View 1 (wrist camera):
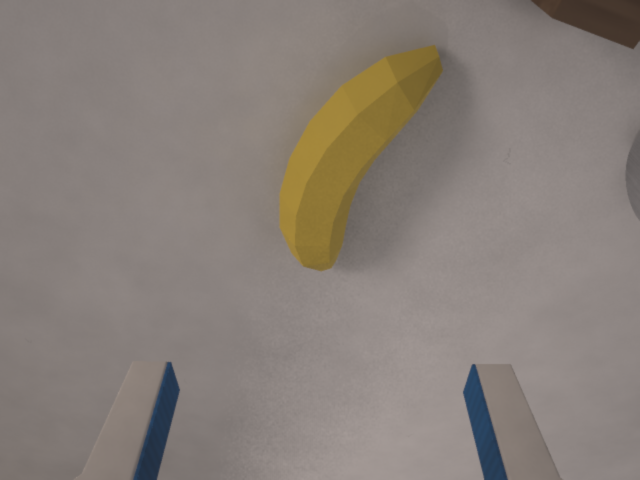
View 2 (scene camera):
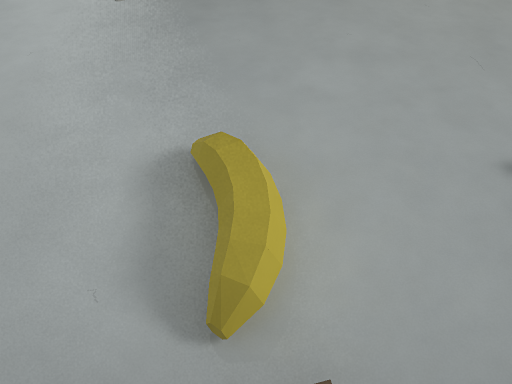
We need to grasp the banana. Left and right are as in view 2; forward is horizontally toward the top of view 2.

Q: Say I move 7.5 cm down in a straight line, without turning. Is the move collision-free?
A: Yes.
